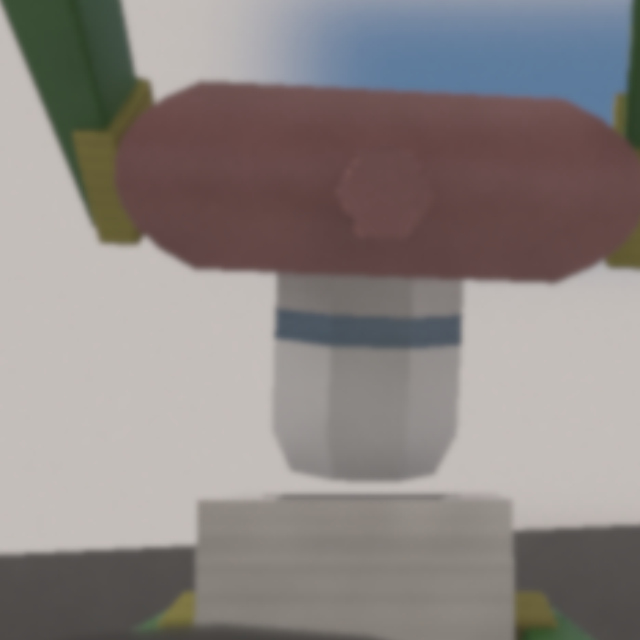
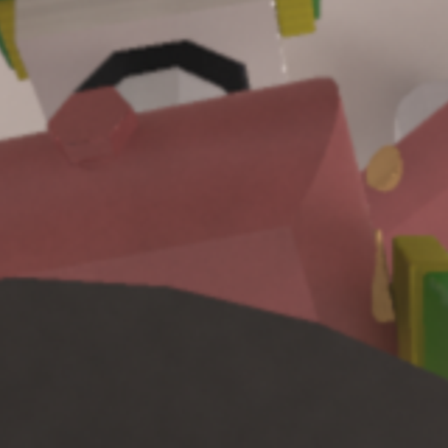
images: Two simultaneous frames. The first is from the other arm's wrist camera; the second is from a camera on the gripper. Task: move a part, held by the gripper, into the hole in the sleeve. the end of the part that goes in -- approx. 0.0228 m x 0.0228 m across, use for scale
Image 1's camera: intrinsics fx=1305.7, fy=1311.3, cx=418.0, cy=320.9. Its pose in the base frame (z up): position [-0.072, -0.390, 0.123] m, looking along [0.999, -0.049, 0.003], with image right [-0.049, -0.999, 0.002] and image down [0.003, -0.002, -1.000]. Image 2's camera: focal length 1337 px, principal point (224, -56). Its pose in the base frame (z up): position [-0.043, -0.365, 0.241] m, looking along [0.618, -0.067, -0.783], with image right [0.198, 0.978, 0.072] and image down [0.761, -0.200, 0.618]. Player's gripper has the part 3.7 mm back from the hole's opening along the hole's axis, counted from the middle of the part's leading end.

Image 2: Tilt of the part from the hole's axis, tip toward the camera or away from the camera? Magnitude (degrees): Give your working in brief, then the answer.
If it were straight, the part would be seen about 52° from end-on
It's seen about 41° from end-on
Its back end leans 52 - 41 = 11° toward the camera, so its tip points away from the camera
Answer: away, 11°

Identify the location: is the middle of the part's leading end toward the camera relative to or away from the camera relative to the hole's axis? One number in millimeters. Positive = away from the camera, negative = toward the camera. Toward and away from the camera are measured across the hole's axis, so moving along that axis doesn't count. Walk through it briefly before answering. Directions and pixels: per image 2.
Image 2: tip at (167, 120), hole at (165, 100)
Image 1: tip at (361, 466), hole at (361, 496)
Let g be the gap along the axis, d the offset away from image 2's camera, and s the offset to the right in image 2
s ≈ 0.0 mm
In image 2 it looks 2.8 mm out along the axis: 0.78 g + 0.63 d = 2.8
In image 1 it looks 3.7 mm out along the axis: 1.0 g + 0.02 d = 3.7
Solving: g = 3.7 mm, d = -0.1 mm
Answer: -0.1

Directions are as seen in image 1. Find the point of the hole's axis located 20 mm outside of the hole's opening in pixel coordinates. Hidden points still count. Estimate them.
(362, 338)

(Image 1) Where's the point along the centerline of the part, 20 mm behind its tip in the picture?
(367, 309)

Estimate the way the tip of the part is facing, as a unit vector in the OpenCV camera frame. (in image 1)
[-0.04, 1.00, 0.09]

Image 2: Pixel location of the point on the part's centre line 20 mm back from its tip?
(164, 221)

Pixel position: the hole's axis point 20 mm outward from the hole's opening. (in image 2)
(174, 215)

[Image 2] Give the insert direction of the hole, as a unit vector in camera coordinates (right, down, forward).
[-0.09, -0.70, 0.71]

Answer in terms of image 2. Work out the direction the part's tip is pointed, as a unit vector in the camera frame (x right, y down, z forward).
[-0.02, -0.55, 0.83]

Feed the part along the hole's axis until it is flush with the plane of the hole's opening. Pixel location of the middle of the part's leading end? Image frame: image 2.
(165, 100)

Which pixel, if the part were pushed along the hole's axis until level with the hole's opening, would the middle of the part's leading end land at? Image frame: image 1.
(361, 496)
